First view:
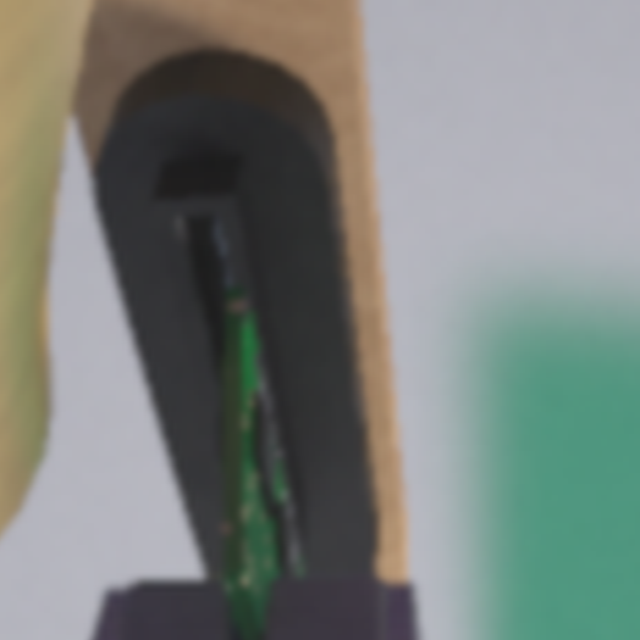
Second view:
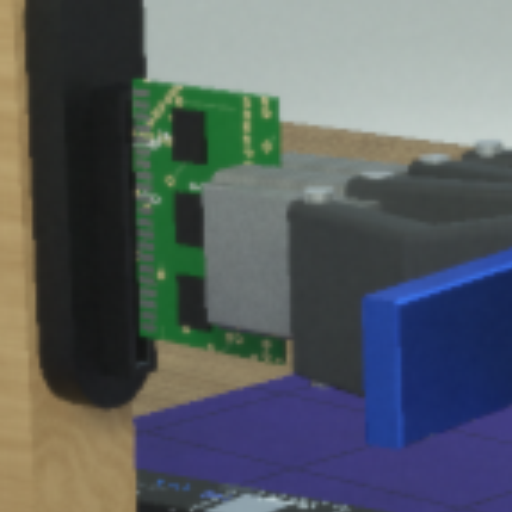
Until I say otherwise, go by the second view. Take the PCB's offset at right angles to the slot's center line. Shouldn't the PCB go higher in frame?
No
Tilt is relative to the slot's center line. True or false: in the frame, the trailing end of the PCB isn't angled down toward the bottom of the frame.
False
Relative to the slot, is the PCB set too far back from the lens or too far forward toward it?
Too far forward toward the lens, 4.0 mm.
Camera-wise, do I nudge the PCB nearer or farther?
farther
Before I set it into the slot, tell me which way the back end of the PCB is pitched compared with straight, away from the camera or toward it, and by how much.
Toward the camera by 6°
